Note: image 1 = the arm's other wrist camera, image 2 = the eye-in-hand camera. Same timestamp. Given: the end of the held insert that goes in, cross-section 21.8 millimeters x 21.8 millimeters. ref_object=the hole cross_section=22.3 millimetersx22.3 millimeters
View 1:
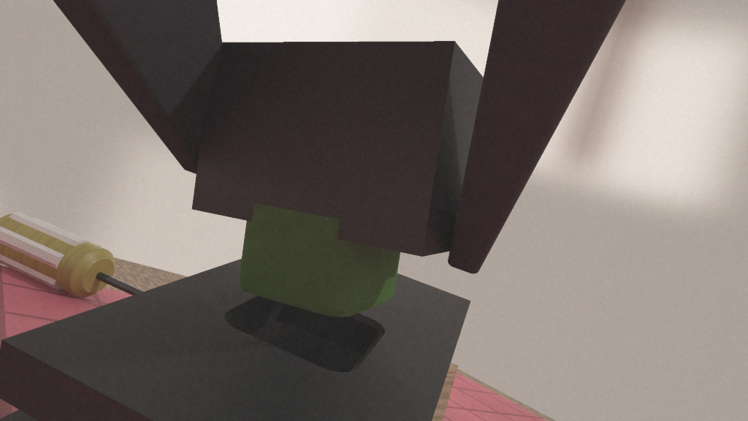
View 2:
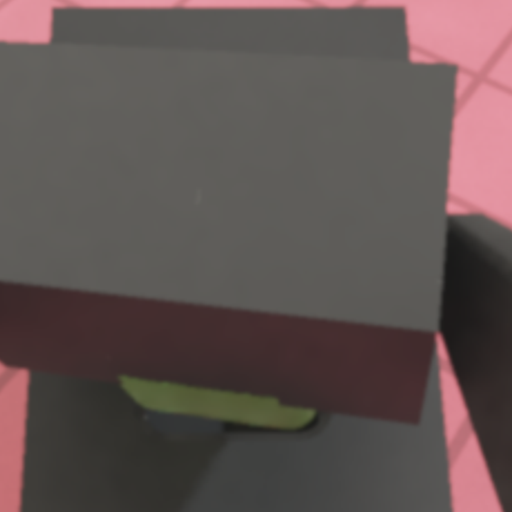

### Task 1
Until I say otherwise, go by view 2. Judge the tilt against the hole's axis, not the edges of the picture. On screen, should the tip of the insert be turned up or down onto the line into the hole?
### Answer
up
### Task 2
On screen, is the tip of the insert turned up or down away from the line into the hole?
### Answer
down
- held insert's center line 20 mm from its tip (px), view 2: x=206, y=265
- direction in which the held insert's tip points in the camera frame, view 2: [0.17, 0.43, 0.89]
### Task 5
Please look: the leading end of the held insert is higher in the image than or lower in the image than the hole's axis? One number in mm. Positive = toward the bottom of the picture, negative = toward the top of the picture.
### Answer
-0.1
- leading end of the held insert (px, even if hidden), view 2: x=234, y=329
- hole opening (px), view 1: x=310, y=322
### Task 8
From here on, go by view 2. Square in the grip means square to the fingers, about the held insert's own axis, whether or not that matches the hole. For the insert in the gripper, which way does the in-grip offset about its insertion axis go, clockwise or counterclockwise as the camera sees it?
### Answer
clockwise
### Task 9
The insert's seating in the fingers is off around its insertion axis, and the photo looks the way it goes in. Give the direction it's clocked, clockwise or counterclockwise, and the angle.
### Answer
clockwise, 10°
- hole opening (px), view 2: x=232, y=340
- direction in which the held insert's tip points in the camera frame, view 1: [-0.15, 0.99, 0.04]
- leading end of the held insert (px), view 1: x=319, y=294
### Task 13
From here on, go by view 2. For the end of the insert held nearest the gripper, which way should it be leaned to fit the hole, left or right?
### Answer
right
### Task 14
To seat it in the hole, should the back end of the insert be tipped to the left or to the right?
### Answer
right
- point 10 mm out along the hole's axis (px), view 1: x=325, y=271
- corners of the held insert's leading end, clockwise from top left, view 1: x=233, y=288, x=303, y=275, x=394, y=299, x=340, y=319
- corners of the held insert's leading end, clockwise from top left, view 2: x=166, y=240, x=333, y=256, x=310, y=429, x=132, y=403
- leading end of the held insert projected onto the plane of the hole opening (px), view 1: x=311, y=322
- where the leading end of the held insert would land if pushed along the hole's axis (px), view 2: x=232, y=339
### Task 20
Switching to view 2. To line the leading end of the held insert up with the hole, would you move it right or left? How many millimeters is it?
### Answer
0.0 mm
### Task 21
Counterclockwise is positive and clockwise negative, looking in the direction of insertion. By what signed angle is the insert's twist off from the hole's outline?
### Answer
-10°
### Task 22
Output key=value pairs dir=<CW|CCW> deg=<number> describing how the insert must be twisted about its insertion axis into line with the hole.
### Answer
dir=CCW deg=10
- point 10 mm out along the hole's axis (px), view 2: x=235, y=320
